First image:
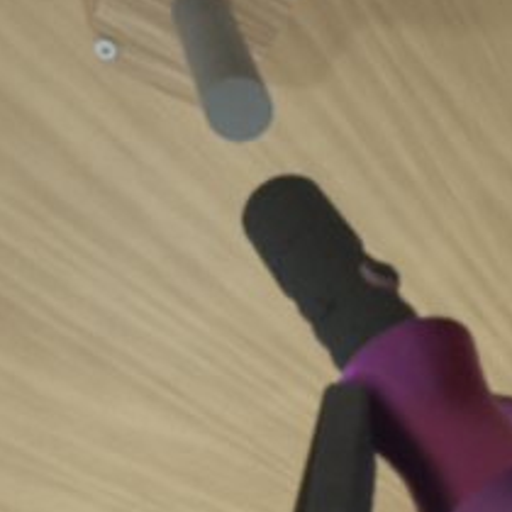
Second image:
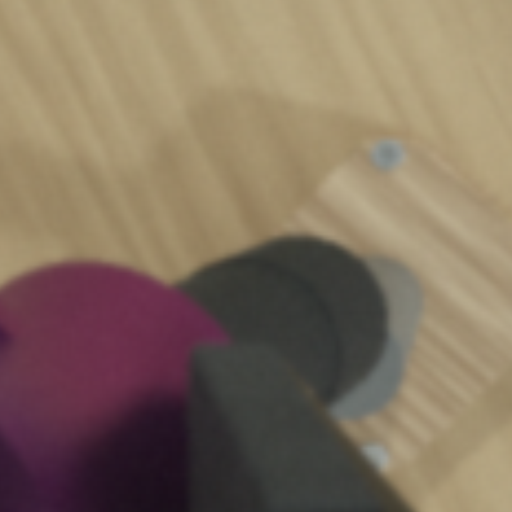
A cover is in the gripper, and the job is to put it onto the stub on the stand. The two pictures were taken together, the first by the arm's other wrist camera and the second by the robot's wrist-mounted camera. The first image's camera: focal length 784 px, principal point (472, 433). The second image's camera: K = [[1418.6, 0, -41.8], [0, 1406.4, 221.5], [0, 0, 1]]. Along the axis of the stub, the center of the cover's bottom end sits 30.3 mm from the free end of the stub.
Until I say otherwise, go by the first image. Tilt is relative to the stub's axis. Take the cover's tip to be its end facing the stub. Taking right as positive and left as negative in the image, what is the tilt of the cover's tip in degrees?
-9°

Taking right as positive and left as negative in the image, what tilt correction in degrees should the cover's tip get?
9°

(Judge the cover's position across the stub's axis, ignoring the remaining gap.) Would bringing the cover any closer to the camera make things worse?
No

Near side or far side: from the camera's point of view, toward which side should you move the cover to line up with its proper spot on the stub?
Near side

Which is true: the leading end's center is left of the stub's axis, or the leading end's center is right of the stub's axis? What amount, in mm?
right, 1 mm

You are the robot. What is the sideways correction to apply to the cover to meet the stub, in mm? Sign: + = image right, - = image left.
-1 mm
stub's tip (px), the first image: (239, 110)
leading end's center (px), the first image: (284, 214)
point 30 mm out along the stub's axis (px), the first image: (263, 172)
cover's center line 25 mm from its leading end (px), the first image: (324, 269)
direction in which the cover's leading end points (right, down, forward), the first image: [-0.51, -0.68, 0.53]
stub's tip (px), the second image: (343, 363)
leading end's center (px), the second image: (303, 317)
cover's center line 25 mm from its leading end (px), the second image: (242, 353)
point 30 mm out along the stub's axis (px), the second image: (320, 410)
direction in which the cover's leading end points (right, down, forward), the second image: [0.50, -0.11, 0.86]
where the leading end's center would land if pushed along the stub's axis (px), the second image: (329, 282)
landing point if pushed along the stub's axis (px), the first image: (259, 151)

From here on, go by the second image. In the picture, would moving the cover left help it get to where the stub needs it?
No

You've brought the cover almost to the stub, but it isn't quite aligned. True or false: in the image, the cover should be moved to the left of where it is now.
False
